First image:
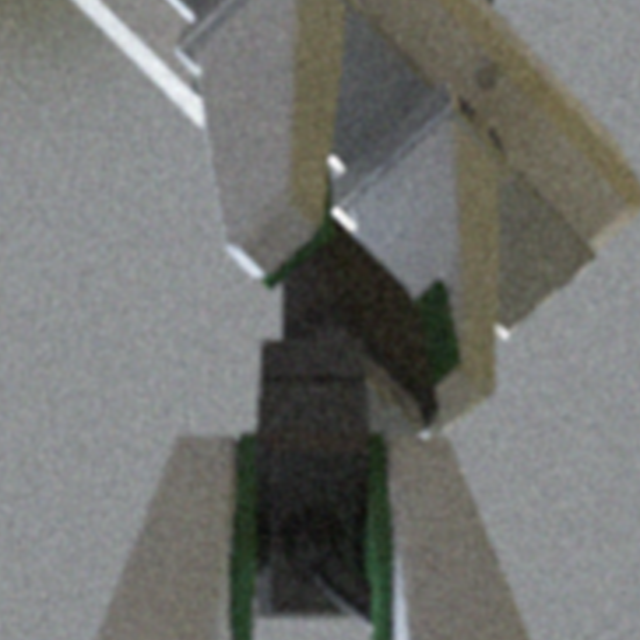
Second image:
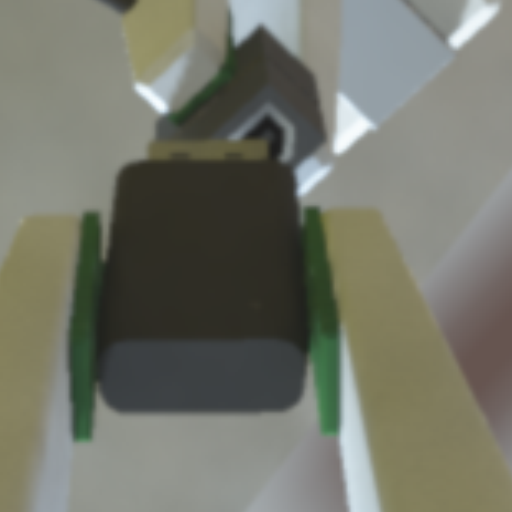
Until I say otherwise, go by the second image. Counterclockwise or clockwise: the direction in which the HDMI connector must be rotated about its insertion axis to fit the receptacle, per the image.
counterclockwise

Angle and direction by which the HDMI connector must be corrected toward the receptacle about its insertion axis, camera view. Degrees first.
44° counterclockwise

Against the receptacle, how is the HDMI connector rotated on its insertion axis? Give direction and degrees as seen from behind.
Clockwise 44°

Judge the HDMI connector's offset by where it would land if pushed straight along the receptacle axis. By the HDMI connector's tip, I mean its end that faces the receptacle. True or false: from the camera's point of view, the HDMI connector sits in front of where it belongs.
True

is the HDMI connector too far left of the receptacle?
yes

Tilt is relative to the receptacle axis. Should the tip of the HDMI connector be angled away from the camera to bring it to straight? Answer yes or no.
yes
